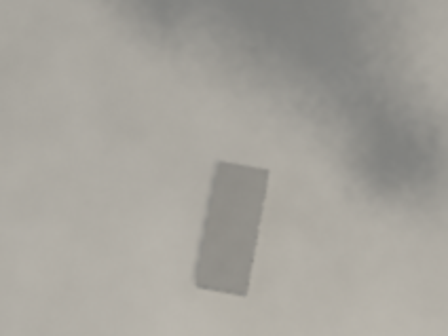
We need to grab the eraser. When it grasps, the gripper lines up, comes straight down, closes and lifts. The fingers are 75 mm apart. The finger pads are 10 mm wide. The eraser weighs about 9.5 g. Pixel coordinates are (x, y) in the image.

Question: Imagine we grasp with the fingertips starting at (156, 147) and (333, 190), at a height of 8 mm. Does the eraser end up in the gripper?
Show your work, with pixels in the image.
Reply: Way in: clear.
The fingers overlap it by 4 mm from their tips.
Width at the pads: 20 mm
Once gripped, the pads press on it head-on.
Weight: about 9.5 g
Center of mass: (233, 229), 24 mm horizontally from the middle of where it's gripped
The pads can hold that.
Answer: Yes
